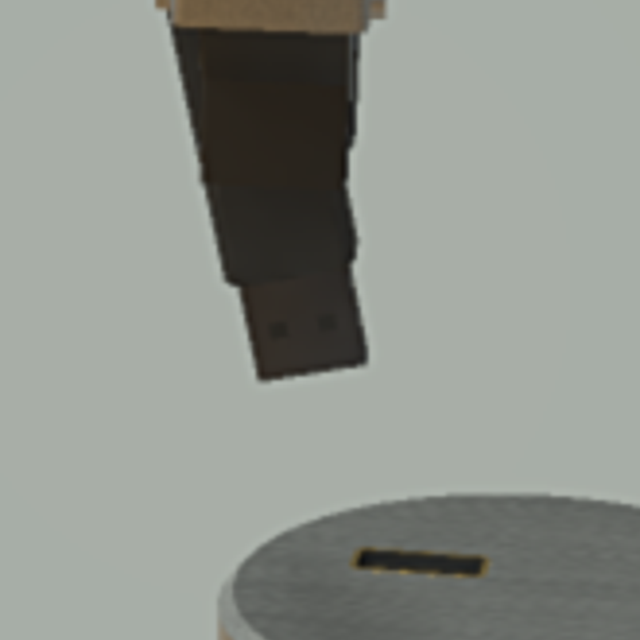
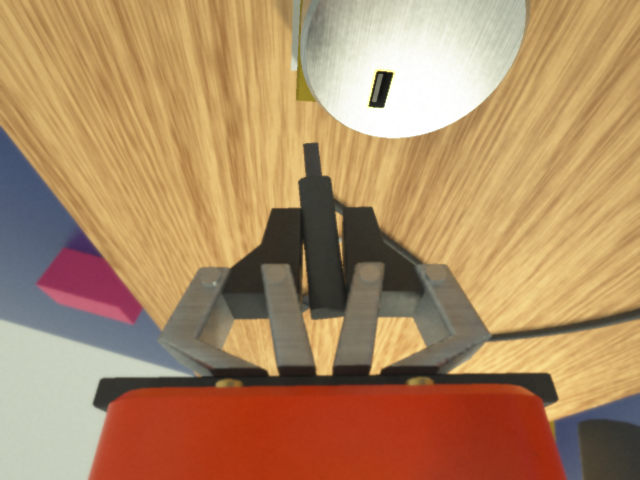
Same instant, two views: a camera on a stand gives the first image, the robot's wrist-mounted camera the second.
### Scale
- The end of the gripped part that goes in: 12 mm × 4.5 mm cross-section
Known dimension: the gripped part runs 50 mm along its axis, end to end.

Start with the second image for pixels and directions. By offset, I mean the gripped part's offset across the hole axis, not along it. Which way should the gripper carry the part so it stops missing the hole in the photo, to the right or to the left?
It should carry it to the right.
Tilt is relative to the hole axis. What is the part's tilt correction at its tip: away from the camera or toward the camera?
The tip needs 12° away from the camera.
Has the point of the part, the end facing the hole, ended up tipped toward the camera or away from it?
Toward the camera
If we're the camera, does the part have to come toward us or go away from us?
toward us
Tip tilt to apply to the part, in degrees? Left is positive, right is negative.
-4°
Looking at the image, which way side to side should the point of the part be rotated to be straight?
Right
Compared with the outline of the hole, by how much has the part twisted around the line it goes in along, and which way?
Anticlockwise, 6°.
